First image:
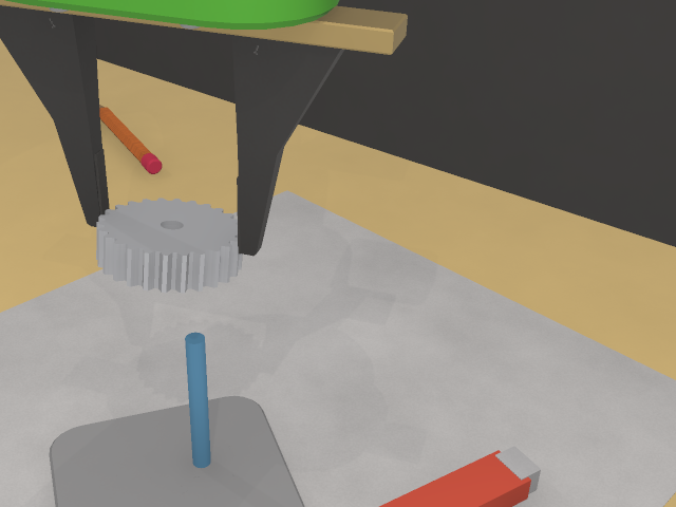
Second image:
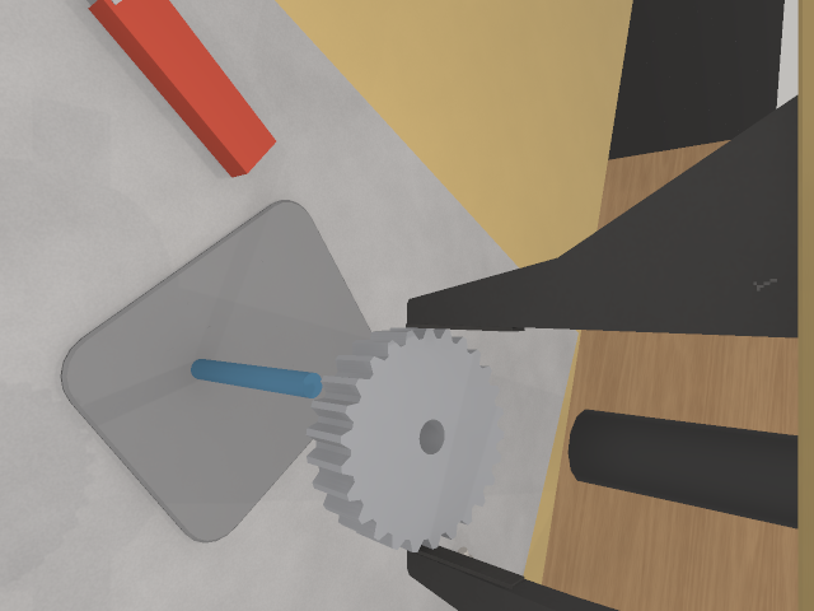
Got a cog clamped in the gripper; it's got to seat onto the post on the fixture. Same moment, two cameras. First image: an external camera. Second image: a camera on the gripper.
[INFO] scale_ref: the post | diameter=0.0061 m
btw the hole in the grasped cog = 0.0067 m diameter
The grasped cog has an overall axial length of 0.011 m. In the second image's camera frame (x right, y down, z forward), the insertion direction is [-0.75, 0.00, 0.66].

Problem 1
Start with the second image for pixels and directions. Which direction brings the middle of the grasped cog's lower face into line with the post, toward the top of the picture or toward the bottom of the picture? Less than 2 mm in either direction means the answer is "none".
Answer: Up
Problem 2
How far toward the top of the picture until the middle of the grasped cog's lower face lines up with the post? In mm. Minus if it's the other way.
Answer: 6.5
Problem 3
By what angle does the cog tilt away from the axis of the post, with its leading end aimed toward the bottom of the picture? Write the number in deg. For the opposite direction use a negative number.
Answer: 1
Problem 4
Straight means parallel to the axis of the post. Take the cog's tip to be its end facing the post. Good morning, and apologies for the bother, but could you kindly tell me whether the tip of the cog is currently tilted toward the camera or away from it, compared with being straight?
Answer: Away
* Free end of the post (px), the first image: [194, 338]
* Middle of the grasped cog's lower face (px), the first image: [170, 260]
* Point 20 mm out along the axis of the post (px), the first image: [191, 284]
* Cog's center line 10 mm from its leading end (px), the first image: [171, 229]
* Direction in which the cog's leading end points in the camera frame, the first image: [-0.12, 0.91, 0.41]
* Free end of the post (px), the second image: [312, 385]
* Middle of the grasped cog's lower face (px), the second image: [395, 429]
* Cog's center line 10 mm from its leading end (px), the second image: [427, 436]
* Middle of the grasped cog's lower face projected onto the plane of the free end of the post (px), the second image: [312, 413]
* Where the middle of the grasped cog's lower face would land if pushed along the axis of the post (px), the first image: [175, 333]
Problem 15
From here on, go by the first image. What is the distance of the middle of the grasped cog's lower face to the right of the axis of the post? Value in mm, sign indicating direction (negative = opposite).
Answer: -5.9
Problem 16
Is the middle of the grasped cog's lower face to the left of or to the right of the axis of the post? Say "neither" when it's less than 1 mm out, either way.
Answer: Left
